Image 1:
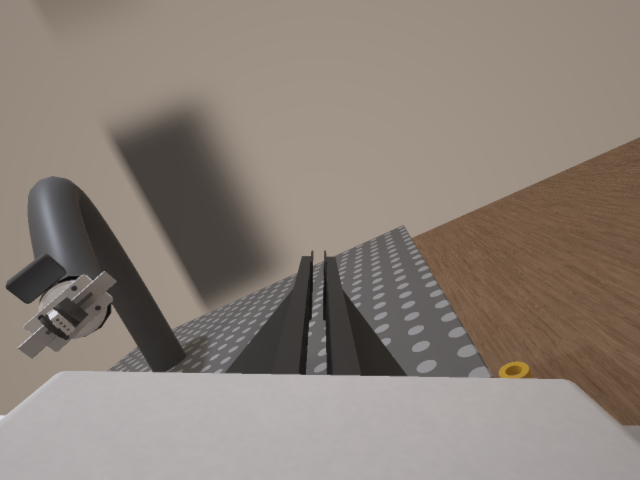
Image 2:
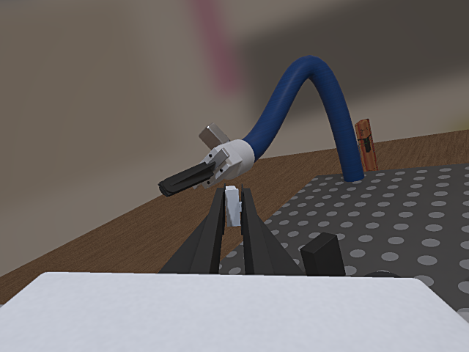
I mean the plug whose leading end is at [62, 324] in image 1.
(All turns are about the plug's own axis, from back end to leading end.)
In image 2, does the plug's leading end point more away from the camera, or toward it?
away
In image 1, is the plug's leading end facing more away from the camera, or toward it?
toward
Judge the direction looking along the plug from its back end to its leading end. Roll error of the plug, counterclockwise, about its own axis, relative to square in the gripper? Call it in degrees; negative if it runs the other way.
5
